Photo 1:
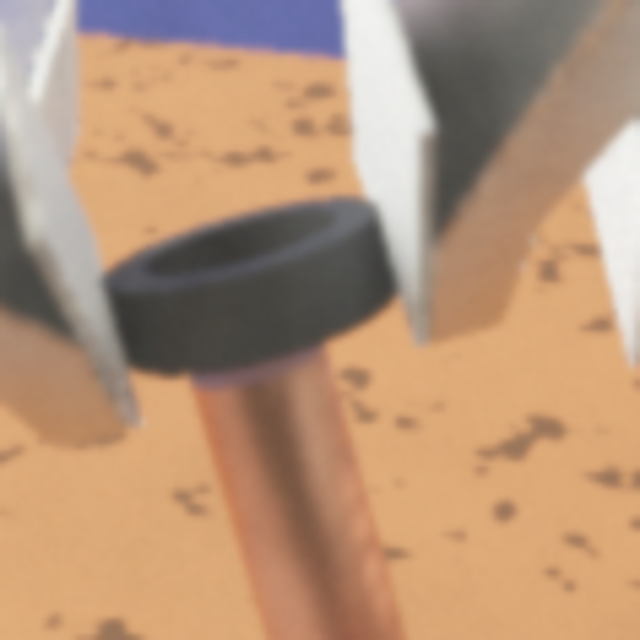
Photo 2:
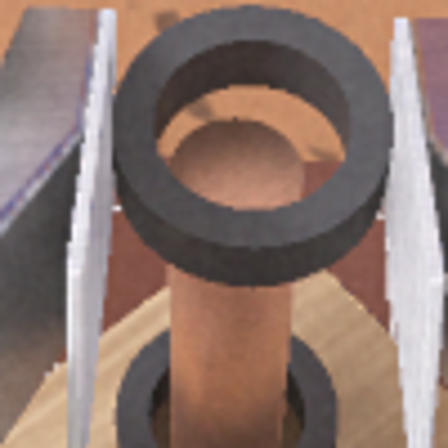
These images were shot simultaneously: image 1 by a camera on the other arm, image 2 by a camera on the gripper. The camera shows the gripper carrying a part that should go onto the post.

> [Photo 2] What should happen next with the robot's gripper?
It's lined up and straight, so slide it straight on.

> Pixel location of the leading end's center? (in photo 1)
(262, 326)

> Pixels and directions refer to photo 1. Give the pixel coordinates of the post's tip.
(257, 362)

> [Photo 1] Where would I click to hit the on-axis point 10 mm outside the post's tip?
(221, 235)

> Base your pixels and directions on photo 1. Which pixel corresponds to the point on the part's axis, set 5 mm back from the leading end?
(244, 262)

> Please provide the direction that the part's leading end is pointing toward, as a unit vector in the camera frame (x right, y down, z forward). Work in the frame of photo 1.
[0.26, 0.95, 0.17]

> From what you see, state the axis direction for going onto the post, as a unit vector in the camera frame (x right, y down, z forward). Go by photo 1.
[0.26, 0.95, 0.17]

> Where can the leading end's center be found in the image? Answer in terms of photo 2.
(250, 167)

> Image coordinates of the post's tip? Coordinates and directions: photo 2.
(235, 175)

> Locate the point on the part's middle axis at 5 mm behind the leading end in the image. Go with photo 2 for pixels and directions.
(252, 133)

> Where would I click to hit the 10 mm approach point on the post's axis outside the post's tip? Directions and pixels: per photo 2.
(238, 107)

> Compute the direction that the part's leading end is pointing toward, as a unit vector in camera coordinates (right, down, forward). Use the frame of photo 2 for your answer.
[-0.02, 0.48, 0.87]

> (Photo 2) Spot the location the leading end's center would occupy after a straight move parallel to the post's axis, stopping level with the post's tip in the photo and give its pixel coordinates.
(249, 186)

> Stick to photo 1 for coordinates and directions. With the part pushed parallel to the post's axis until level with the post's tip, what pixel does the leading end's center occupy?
(272, 361)
